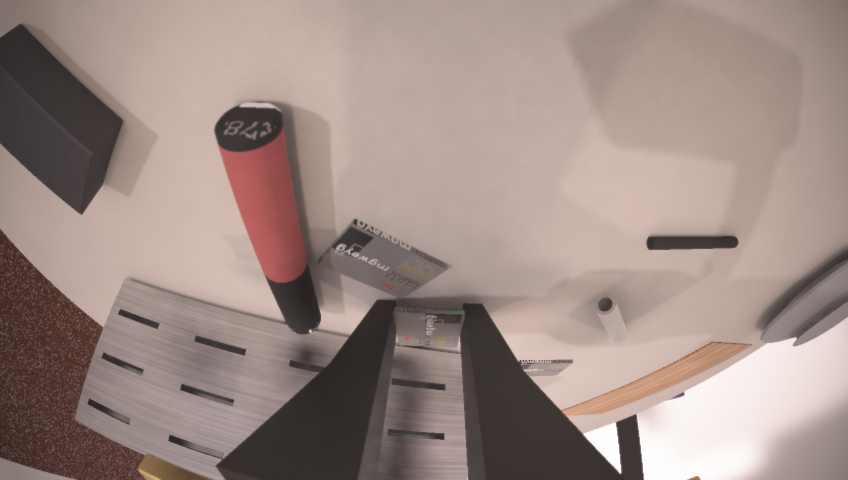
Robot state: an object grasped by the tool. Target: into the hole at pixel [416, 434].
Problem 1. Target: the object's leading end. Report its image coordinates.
(427, 344)
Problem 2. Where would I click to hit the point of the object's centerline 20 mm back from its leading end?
(428, 325)
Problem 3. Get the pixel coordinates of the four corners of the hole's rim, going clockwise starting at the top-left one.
(388, 428), (444, 433), (444, 439), (387, 435)
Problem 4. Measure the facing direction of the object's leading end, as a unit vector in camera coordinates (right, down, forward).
[-0.02, 0.61, 0.79]
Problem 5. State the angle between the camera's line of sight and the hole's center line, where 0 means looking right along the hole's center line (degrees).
16
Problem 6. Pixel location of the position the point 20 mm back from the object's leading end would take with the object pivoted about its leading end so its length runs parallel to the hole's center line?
(443, 325)
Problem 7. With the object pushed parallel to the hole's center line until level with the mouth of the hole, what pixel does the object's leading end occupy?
(416, 357)
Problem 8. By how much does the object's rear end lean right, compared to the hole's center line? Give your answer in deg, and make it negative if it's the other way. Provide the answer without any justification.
-16
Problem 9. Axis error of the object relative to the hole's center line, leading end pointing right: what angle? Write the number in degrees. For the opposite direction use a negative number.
16
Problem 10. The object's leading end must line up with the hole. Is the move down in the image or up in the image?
down
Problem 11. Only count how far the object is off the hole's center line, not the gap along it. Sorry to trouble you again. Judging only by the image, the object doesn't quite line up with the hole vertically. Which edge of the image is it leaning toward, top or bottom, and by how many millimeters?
Top, 36 mm
